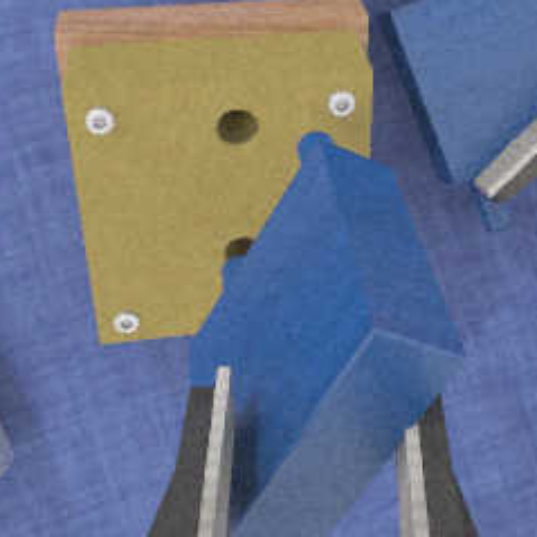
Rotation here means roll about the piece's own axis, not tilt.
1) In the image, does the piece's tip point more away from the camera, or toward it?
away
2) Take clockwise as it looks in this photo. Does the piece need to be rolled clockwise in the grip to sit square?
no
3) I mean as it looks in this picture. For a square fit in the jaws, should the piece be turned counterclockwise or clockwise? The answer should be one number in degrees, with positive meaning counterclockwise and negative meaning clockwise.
29
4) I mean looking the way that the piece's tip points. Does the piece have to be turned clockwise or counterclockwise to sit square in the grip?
counterclockwise
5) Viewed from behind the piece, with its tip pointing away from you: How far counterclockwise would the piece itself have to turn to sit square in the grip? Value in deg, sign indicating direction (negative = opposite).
29
